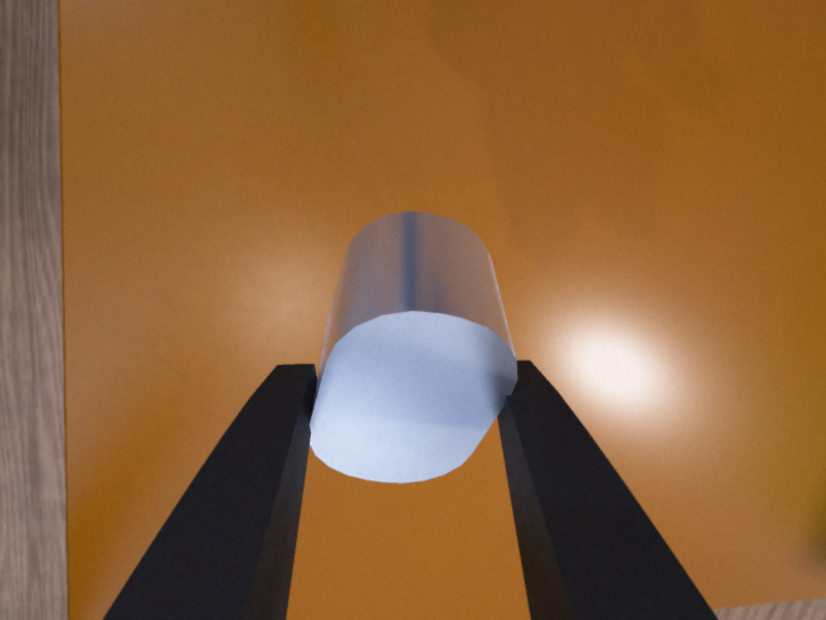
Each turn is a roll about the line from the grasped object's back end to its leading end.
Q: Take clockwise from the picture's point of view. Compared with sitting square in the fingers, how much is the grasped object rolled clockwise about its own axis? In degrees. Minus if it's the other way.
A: 17
